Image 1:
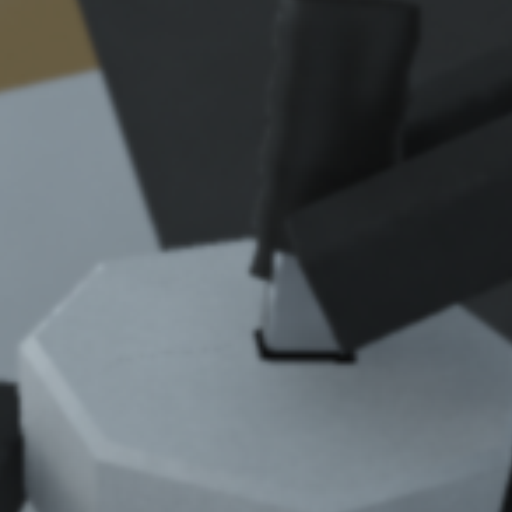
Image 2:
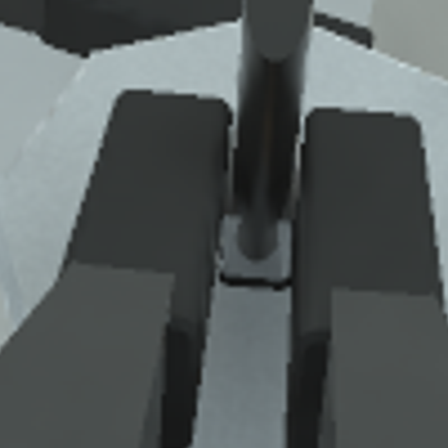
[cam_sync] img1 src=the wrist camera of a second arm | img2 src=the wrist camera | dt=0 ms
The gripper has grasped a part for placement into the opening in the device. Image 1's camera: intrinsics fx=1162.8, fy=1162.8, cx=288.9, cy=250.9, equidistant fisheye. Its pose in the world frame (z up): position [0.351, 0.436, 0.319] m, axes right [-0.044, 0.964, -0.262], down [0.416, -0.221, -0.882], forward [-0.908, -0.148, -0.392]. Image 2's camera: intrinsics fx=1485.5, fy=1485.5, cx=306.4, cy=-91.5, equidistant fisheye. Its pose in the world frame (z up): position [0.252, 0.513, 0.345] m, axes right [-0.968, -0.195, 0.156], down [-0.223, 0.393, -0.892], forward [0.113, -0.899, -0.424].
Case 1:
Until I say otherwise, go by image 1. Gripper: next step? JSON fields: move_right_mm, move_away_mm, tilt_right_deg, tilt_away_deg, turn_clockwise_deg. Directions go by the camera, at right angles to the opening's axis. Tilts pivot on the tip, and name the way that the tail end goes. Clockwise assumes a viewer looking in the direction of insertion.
{"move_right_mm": -0.2, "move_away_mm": 0.1, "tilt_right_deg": 0, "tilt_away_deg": 0, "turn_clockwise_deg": 0}
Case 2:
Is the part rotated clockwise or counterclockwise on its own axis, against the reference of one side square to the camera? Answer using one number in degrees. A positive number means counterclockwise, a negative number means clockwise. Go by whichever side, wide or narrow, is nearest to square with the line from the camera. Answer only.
+13
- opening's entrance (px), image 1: [305, 346]
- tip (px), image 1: [308, 336]
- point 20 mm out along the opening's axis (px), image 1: [334, 126]
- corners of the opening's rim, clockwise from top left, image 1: [252, 328], [347, 330], [359, 364], [259, 362]
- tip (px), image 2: [257, 235]
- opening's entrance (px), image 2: [258, 240]
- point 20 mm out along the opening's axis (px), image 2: [272, 90]
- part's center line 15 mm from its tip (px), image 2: [267, 125]
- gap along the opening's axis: 1.0 mm
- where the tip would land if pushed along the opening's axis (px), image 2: [256, 242]
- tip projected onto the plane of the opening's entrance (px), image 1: [306, 346]
